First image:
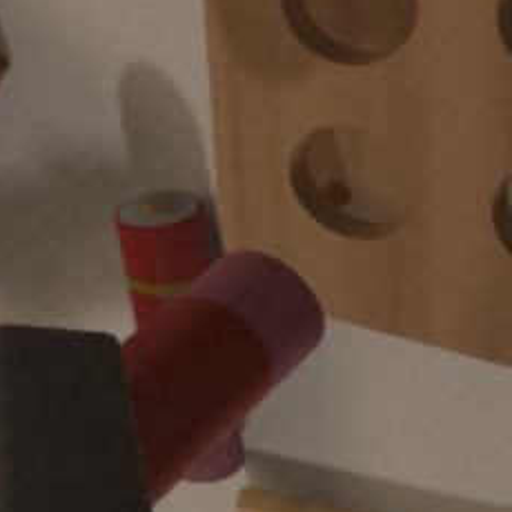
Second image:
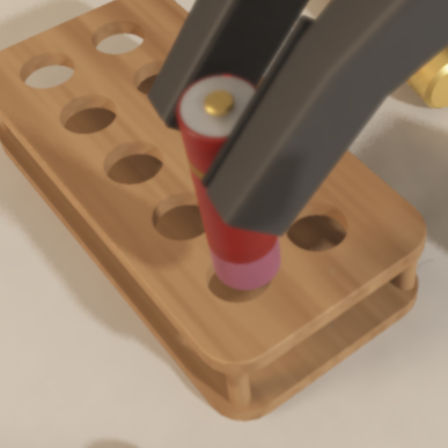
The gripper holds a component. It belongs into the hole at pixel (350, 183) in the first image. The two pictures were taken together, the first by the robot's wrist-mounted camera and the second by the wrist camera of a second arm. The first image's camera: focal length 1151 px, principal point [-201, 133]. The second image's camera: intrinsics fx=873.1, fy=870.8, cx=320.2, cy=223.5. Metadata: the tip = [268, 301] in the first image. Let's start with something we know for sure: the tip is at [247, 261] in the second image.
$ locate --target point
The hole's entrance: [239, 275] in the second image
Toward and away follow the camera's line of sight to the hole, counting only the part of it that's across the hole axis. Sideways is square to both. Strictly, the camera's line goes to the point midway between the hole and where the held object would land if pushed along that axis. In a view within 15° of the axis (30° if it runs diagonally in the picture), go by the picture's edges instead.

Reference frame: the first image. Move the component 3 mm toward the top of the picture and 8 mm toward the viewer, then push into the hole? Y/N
No. Swing the component's tail end 6 deg toward the viewer, pivoting on its tip. Then make that move, and guide it straight in.
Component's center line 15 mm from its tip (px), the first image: [192, 370]
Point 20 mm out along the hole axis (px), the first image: [270, 258]
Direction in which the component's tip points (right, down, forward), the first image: [0.76, -0.44, 0.48]
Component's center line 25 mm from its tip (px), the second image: [235, 193]
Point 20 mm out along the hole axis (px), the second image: [232, 220]
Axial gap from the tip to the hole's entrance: 16 mm
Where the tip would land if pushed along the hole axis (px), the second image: [251, 304]
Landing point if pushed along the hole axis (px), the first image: [332, 239]

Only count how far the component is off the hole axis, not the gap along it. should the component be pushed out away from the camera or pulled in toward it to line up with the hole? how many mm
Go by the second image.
pushed out away from the camera, 8 mm
